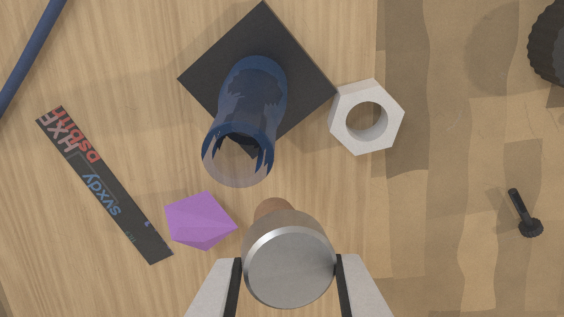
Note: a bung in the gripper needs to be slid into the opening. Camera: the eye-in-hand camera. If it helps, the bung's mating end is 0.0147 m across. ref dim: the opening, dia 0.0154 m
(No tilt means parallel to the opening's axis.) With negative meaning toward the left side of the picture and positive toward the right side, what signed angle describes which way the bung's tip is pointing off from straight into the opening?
-8°
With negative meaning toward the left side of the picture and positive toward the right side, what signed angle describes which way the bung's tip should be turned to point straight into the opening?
+8°
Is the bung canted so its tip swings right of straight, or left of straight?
Left
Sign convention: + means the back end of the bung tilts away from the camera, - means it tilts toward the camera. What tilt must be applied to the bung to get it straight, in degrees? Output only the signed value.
+7
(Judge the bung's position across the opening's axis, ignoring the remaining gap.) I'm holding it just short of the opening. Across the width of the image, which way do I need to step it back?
To the left.
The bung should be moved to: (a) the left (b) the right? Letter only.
a
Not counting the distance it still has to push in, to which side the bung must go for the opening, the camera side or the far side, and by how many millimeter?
To the camera side, 8.8 mm.
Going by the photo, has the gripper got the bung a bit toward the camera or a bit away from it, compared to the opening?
A bit away from the camera, 8.8 mm.
